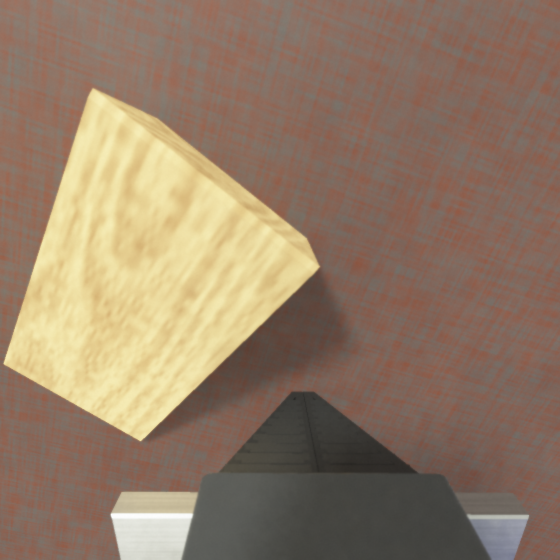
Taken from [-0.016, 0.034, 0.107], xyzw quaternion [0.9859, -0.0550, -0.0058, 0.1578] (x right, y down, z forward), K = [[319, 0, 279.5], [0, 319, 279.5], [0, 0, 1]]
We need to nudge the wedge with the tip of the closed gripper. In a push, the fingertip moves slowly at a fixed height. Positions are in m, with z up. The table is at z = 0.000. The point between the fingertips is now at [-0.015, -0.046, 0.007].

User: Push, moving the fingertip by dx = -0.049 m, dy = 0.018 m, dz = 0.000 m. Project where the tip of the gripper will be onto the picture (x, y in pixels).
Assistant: [162, 369]

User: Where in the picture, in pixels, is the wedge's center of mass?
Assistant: [159, 282]

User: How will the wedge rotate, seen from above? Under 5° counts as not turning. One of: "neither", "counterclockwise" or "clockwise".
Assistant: clockwise
